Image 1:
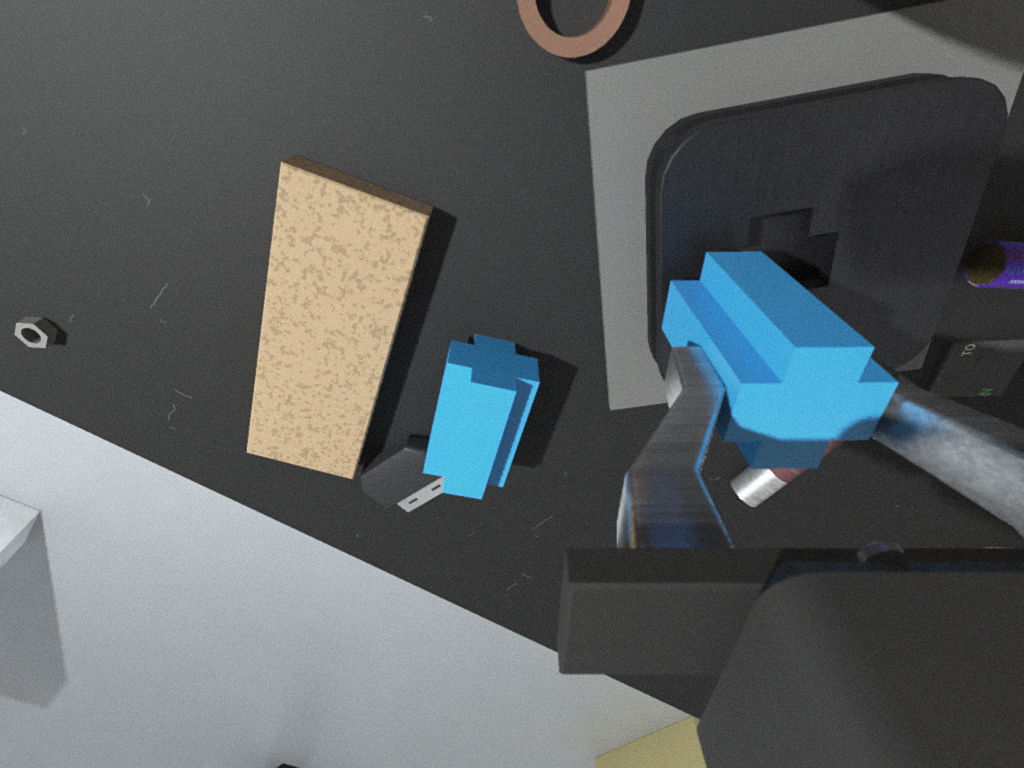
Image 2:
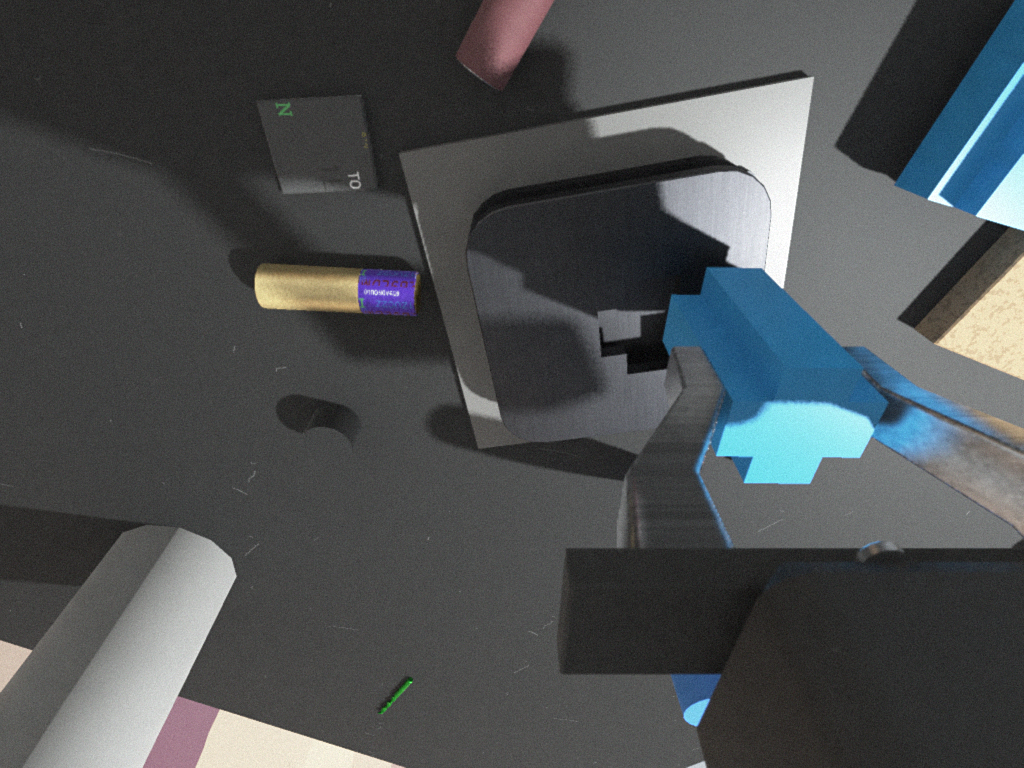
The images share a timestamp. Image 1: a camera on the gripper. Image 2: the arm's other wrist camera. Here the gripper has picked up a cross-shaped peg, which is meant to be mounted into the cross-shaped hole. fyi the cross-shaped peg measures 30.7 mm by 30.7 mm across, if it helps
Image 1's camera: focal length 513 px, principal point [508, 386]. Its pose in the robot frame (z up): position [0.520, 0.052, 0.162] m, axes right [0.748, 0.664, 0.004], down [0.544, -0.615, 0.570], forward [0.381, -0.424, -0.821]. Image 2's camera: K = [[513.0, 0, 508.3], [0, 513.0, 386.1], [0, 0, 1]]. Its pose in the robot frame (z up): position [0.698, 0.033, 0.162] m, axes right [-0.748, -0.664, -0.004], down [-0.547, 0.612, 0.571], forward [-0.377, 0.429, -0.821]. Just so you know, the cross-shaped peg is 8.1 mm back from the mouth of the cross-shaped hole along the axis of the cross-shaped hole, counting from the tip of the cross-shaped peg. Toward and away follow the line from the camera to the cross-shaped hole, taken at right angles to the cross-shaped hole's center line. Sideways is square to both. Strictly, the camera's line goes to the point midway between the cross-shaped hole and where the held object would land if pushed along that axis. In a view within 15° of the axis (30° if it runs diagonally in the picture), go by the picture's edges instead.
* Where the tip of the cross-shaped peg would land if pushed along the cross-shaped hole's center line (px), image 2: [711, 306]
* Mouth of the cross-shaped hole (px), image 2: [652, 327]
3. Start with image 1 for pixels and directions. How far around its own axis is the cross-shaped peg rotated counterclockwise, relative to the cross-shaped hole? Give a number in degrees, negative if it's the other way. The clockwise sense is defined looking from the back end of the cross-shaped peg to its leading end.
-10
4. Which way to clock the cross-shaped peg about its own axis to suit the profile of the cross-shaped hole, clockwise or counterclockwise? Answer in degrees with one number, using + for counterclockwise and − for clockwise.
10
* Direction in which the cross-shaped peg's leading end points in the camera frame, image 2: [0.01, -0.57, 0.82]
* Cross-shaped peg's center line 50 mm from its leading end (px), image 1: [807, 412]
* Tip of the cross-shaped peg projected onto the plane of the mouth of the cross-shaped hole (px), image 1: [710, 292]
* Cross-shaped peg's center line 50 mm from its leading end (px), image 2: [798, 430]
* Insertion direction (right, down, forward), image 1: [0.00, -0.57, 0.82]
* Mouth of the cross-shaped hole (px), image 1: [774, 268]
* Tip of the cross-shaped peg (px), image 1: [720, 304]
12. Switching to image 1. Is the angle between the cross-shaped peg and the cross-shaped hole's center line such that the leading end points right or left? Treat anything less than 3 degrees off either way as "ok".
ok
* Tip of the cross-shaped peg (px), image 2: [720, 318]
